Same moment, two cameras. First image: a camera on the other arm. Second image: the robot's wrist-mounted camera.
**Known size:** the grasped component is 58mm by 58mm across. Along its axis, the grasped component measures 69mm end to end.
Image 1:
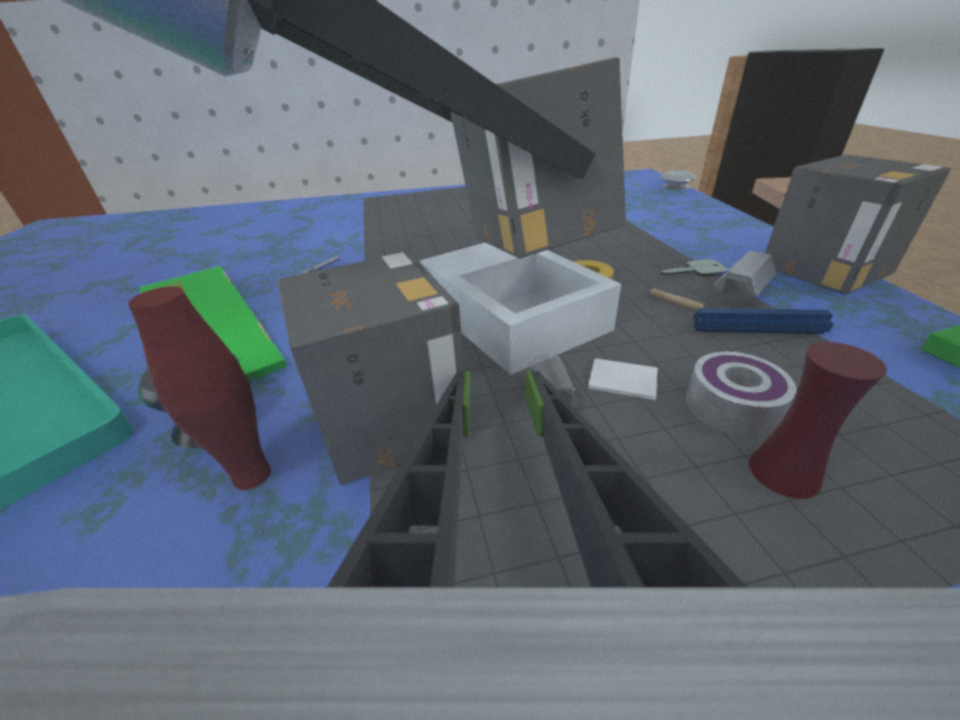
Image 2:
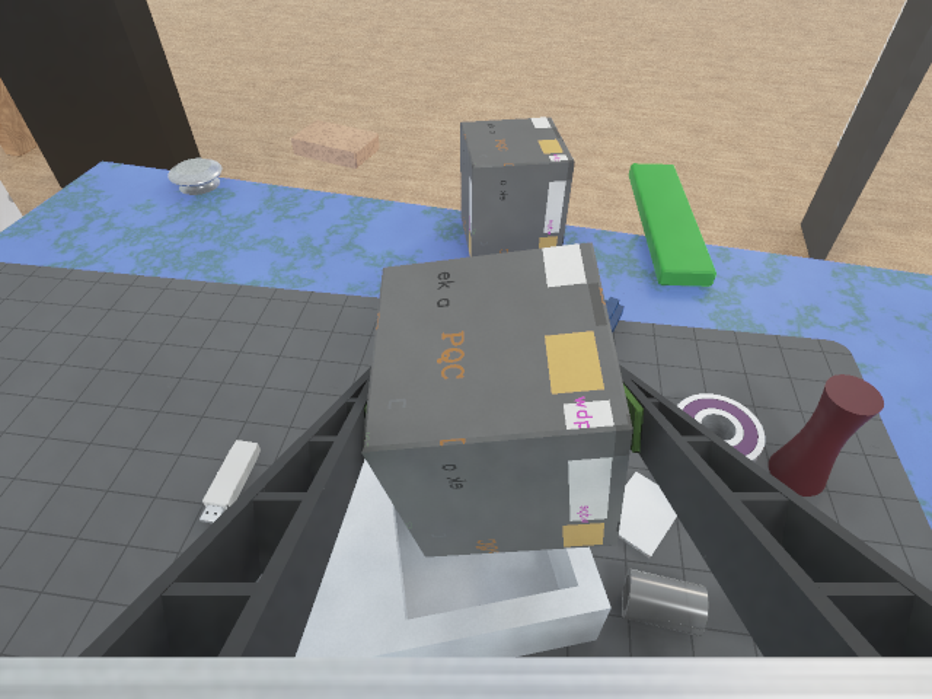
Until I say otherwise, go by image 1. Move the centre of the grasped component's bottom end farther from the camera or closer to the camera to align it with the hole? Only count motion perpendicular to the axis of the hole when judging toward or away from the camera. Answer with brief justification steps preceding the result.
Image 1: leading end at (545, 233), hole at (526, 279)
Image 2: leading end at (513, 465), hole at (476, 522)
Let g be the gap along the axis, d the offset away from image 1's camera, and s the offset to the right in image 1
s ≈ 9.5 mm
In image 1 it looks 23.9 mm out along the axis: 0.91 g + 0.42 d - 0.01 s = 23.9
In image 2 it looks 12.2 mm across the axis (right is positive): -0.9 d + 0.43 s = 12.2
Solving: g = 30.5 mm, d = -9.0 mm
Answer: Farther

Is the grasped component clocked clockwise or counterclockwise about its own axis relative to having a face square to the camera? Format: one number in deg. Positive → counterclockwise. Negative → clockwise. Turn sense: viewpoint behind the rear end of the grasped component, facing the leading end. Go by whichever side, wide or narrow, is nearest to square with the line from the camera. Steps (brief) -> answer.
Across its leading end, its midline runs from (496, 248) to (591, 218)
Square to the camera, that would run from (493, 242) to (599, 223)
So it's rolled about 26° counterclockwise
Answer: +26

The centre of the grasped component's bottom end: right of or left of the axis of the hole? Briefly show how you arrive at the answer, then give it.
Leading end at (545, 233), hole at (526, 279)
Gap along the axis ≈ 30.7 mm
Pushed straight in, it lands at (543, 285)
Its miss has a component of 16.5 px right
Scale that way ≈ 1.74 px/mm
Offset = 16.5 / 1.74 = 9.5 mm
Answer: Right

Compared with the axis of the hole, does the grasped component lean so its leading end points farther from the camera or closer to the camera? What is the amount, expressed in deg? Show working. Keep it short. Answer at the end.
If it were straight, the grasped component would be seen about 71° from end-on
It's seen about 76° from end-on
Its rear end leans 76 - 71 = 5° farther from the camera, so its leading end points closer to the camera
Answer: Closer, 5°

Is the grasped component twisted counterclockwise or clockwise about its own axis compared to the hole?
Clockwise

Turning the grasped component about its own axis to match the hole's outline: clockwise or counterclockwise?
Counterclockwise

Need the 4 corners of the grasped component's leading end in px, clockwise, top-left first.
(478, 239), (564, 213), (623, 225), (519, 258)

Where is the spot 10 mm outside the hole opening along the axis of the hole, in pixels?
(526, 263)

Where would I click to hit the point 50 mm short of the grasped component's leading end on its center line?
(531, 128)

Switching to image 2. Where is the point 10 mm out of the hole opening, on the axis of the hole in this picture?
(476, 508)

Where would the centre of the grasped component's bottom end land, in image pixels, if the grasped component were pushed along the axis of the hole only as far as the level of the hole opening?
(509, 511)

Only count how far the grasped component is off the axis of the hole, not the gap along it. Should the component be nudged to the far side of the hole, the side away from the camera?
No

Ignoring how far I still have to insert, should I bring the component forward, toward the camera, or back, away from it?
I should bring it forward.
